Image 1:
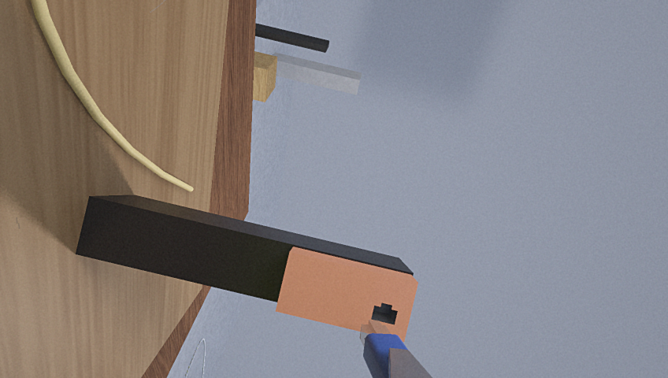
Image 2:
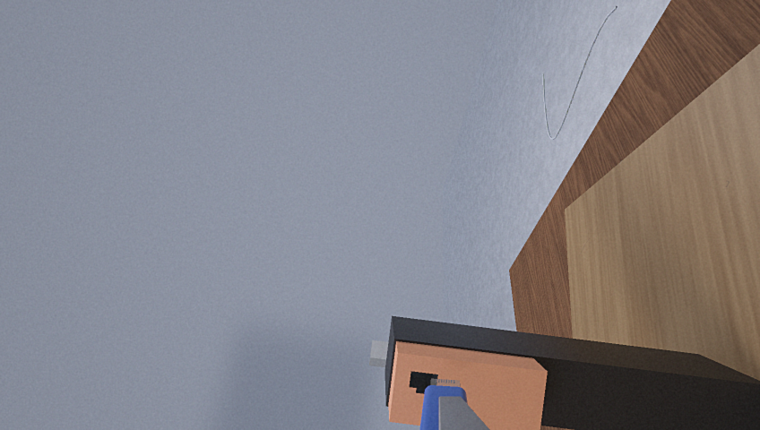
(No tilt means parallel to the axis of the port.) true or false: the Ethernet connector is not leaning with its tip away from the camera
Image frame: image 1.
true
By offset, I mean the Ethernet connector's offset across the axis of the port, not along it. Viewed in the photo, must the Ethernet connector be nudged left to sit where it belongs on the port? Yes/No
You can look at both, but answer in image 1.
No
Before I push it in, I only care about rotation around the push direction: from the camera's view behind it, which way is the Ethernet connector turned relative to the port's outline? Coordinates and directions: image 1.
Counterclockwise
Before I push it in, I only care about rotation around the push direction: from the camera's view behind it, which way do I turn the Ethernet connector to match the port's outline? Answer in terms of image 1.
Clockwise
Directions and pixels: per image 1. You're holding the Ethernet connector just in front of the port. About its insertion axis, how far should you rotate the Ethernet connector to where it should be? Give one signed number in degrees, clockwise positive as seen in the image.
+7°
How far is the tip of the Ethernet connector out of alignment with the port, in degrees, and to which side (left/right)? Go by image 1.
7 degrees, left
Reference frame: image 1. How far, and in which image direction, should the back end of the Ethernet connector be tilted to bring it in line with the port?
7° to the left
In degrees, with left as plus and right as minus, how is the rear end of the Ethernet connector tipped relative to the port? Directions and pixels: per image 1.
-7°
